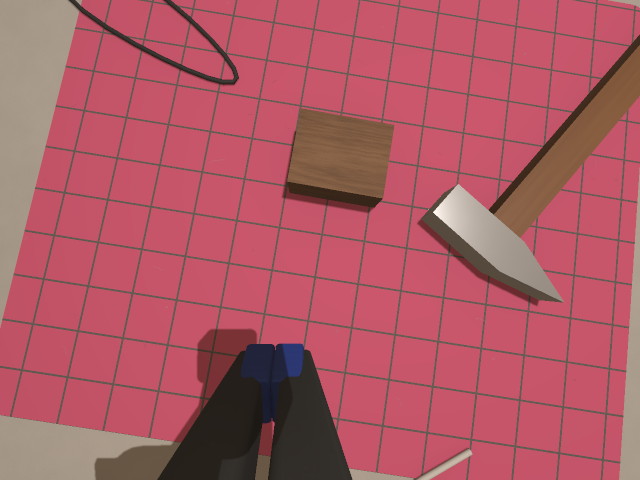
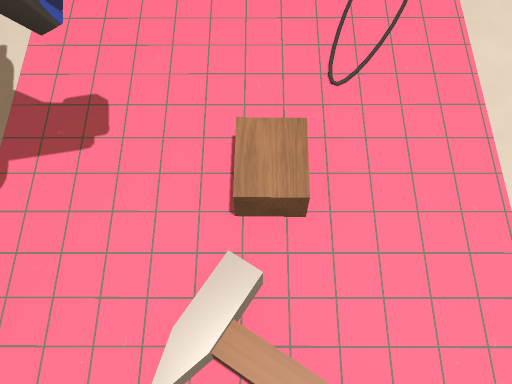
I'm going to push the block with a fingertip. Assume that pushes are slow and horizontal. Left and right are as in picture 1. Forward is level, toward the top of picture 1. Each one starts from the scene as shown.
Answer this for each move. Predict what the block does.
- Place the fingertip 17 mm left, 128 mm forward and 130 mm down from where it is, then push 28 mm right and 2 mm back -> It slides, and turns clockwise by about 5° (seen from above).
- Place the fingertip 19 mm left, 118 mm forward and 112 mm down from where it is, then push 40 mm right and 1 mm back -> It slides, and turns clockwise by about 10° (seen from above).
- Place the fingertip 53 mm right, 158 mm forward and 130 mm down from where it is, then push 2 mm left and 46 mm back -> It slides, and turns clockwise by about 35° (seen from above).
